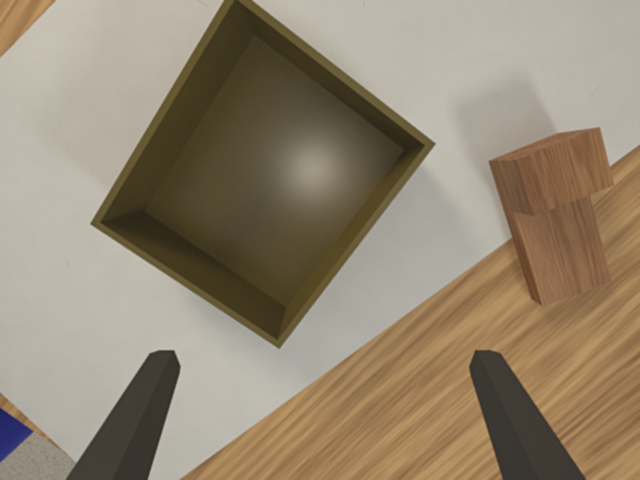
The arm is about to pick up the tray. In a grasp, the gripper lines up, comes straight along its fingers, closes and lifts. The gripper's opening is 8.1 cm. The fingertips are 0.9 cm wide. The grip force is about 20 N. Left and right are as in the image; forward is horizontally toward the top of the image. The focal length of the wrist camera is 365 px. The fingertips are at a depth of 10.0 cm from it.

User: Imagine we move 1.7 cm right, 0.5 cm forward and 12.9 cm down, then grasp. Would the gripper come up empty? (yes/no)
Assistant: no

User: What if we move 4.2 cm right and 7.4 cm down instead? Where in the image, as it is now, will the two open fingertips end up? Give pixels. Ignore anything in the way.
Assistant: [328, 277] and [499, 277]

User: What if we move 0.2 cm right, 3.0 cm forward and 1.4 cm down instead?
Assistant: [196, 241] and [468, 241]

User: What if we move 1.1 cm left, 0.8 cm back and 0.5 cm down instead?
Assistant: [149, 374] and [426, 374]

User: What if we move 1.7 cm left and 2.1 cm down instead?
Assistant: [152, 325] and [396, 325]
